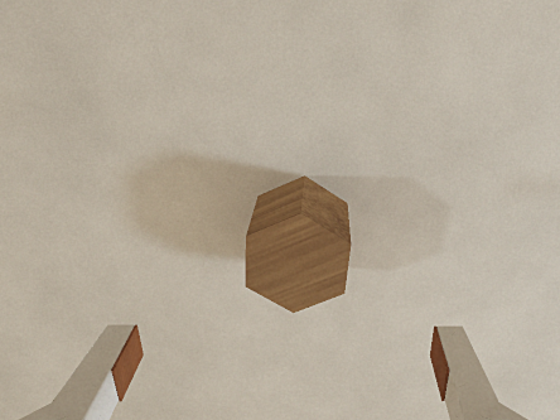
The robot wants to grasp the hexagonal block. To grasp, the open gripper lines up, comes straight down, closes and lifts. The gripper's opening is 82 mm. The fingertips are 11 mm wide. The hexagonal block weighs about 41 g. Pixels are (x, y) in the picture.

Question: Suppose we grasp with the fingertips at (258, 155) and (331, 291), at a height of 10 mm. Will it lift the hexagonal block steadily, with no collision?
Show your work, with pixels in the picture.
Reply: Way in: clear.
The fingers overlap it by 31 mm from their tips.
Width at the pads: 44 mm
Once gripped, the pads press on it head-on.
Weight: about 41 g
Center of mass: (299, 242), 1 mm horizontally from the middle of where it's gripped
The pads can hold that.
Answer: Yes
